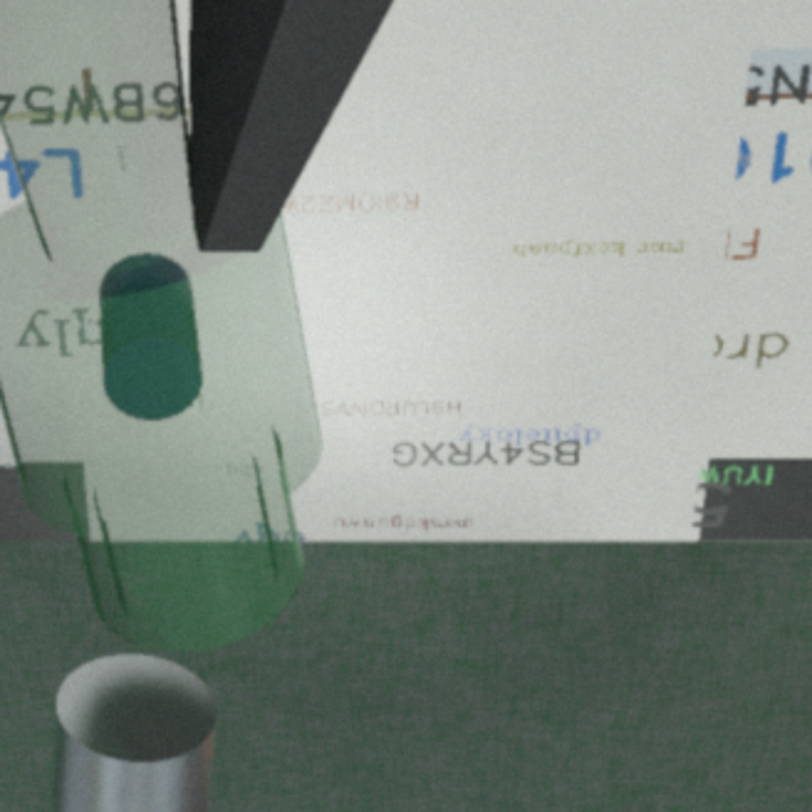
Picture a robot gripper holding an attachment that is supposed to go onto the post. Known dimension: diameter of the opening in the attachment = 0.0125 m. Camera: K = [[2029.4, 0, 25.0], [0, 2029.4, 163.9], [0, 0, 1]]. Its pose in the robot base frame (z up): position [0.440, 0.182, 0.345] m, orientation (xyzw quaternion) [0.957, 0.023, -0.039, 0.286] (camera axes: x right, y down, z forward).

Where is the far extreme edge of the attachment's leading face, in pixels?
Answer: (199, 509)
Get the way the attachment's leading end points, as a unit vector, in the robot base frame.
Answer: [0.24, -0.97, 0.06]
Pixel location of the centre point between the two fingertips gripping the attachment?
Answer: (65, 131)
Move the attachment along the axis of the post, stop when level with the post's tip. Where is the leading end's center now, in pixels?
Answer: (190, 659)
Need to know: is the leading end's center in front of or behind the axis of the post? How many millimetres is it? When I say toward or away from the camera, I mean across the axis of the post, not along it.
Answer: 6.1 mm behind
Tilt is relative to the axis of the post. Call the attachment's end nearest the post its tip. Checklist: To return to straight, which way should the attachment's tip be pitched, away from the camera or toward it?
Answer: The tip should be pitched 4° toward the camera.
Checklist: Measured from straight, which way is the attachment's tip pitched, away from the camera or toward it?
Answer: The tip is pitched 4° away from the camera.
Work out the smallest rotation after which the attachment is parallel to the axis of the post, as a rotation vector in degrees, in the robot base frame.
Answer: [-4, -2, -14]
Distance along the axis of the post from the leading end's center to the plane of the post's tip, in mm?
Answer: 7.8 mm
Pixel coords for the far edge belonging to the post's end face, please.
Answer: (141, 655)
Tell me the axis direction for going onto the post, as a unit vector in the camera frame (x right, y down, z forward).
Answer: [-0.03, 0.90, 0.44]
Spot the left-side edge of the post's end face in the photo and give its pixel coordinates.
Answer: (57, 698)
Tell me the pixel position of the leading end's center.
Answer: (197, 578)
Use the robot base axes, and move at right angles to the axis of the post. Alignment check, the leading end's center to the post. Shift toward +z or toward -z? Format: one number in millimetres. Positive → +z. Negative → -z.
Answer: 6.0
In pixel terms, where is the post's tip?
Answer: (136, 706)
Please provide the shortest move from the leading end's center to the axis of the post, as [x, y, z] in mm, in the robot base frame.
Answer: [-4.0, 0.8, 6.0]
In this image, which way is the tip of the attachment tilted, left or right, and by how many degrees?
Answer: Right, 14 degrees
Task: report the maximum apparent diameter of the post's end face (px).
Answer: 160
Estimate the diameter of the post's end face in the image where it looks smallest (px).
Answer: 107
